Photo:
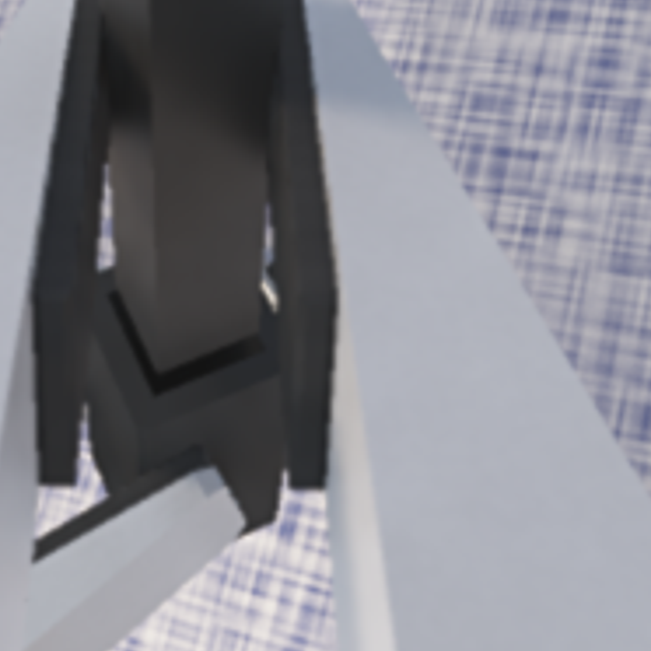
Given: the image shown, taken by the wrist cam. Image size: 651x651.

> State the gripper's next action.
It's lined up and straight, so push it straight in.
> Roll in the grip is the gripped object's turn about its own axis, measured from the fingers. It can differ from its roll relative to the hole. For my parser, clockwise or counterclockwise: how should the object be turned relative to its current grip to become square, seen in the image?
clockwise
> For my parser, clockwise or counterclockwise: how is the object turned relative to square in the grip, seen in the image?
counterclockwise
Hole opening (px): (185, 321)
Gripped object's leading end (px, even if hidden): (185, 308)
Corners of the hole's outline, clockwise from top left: (106, 294), (215, 251), (266, 350), (153, 397)
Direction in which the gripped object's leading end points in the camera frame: [-0.01, 0.66, 0.75]
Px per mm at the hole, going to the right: 10.9
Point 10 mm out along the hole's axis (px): (186, 267)
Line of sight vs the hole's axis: 27.5°
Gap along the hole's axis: 2.9 mm
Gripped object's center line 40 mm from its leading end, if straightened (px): (190, 39)
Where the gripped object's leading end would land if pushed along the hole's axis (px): (185, 324)
